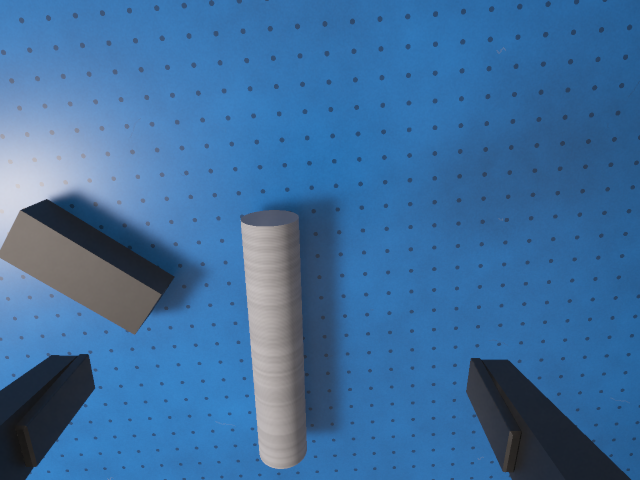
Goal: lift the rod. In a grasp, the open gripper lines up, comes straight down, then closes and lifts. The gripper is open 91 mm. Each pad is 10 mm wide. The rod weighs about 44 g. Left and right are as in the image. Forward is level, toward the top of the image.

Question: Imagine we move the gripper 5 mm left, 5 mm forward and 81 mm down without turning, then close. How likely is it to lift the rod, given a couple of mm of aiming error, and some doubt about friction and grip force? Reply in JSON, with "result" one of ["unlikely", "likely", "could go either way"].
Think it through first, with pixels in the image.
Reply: Open fingertips: (173, 240) and (395, 242)
Their height above the table: 11 mm
Way in: clear.
The fingers overlap it by 13 mm from their tips.
Width at the pads: 22 mm
Once gripped, the pads press on it head-on.
Weight: about 44 g
Center of mass: (277, 345), 49 mm horizontally from the middle of where it's gripped
The pads can hold that.
Answer: {"result": "likely"}
